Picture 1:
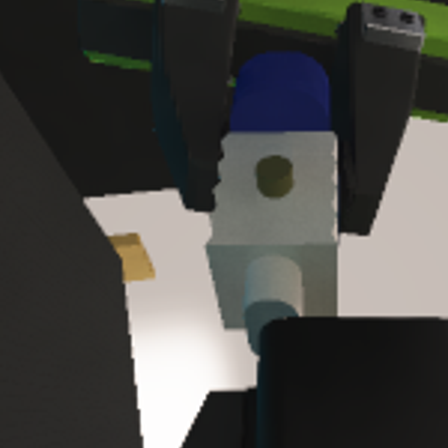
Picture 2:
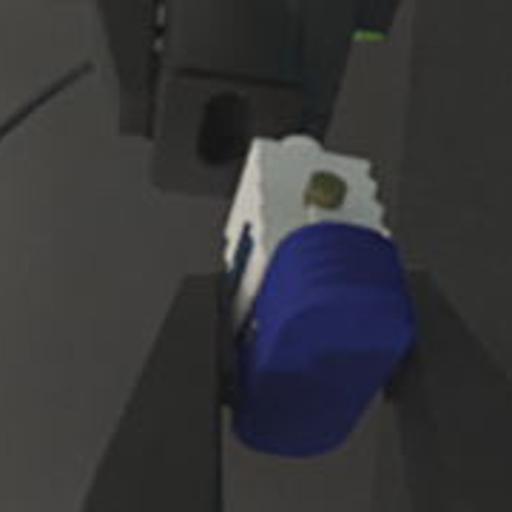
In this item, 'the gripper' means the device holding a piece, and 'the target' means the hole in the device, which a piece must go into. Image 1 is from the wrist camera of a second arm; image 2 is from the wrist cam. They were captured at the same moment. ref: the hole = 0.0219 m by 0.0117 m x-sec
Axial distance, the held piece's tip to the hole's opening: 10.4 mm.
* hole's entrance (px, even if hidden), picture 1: (356, 369)
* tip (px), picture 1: (273, 331)
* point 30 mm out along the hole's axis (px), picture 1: (346, 260)
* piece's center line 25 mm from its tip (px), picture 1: (279, 239)
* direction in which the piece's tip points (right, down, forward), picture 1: [-0.05, 0.81, -0.58]
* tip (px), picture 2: (291, 172)
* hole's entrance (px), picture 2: (226, 132)
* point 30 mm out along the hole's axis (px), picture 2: (229, 222)
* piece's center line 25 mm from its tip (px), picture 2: (299, 242)
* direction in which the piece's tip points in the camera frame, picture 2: [0.00, -0.66, 0.75]
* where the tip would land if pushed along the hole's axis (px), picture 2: (287, 144)
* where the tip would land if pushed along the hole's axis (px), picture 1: (272, 373)

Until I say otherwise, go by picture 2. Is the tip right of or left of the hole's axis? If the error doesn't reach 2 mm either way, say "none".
right

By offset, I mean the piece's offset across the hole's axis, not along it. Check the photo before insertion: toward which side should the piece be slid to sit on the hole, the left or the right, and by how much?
The left, 14.7 mm

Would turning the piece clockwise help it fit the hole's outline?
No.

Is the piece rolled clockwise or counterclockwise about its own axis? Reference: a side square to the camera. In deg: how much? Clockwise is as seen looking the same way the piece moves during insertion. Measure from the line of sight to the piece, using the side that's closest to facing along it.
22° clockwise

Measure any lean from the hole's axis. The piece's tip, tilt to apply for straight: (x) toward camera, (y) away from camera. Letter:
x

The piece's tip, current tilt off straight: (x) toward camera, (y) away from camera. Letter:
y

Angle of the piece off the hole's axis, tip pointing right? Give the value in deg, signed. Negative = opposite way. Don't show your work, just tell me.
1

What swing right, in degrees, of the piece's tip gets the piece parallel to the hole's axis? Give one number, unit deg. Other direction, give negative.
-1

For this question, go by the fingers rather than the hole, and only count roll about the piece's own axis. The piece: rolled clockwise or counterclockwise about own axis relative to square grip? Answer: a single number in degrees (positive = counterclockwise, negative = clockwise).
-14

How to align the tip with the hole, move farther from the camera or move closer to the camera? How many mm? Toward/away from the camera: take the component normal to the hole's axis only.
5.2 mm closer

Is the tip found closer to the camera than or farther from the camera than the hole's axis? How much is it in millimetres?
5.2 mm farther

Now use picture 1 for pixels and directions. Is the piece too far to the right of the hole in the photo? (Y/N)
N
